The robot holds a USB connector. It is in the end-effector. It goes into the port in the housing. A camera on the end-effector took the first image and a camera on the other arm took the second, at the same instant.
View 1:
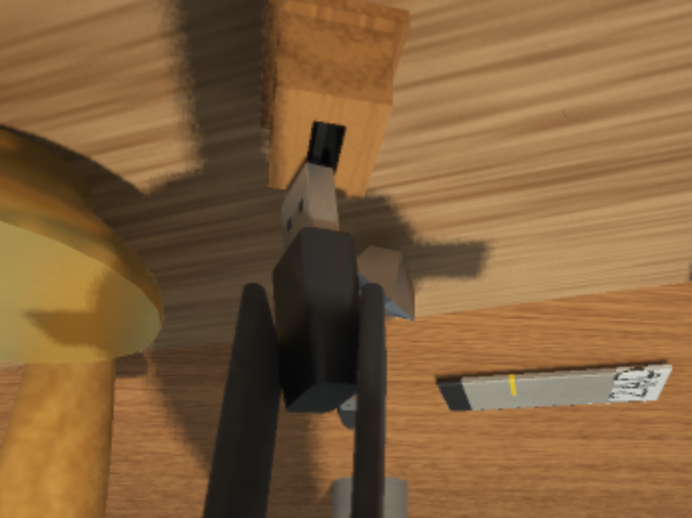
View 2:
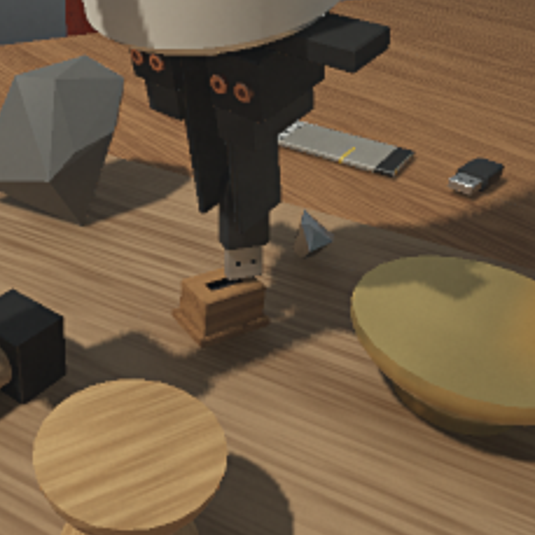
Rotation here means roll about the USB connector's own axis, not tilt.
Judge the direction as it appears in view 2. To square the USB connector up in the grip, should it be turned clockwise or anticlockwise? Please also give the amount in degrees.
28 degrees anticlockwise
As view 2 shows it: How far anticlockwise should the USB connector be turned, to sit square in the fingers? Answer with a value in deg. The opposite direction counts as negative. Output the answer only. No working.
28
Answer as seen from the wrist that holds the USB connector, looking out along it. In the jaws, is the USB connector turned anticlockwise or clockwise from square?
clockwise
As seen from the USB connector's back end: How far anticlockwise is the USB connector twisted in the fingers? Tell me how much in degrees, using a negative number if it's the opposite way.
-28
